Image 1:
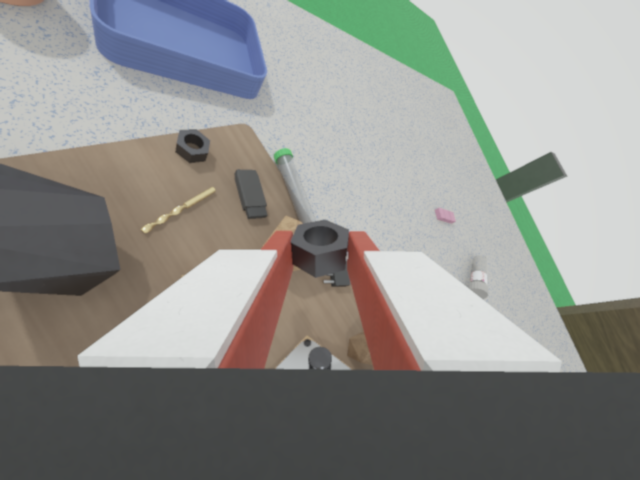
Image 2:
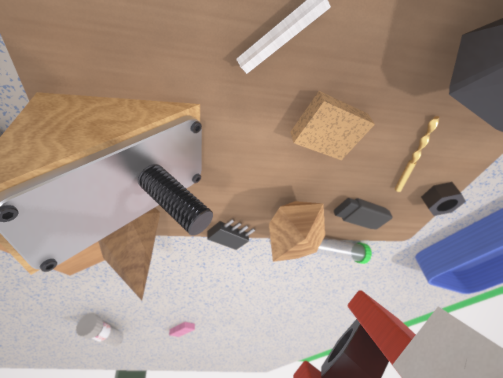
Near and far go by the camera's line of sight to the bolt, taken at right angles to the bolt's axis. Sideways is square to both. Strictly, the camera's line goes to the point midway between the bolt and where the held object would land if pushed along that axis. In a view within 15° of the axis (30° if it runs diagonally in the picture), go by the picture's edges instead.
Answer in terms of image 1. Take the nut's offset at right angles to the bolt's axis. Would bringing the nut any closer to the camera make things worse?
No

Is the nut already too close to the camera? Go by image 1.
No

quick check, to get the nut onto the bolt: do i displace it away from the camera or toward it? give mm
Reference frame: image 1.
toward the camera, 6.4 mm
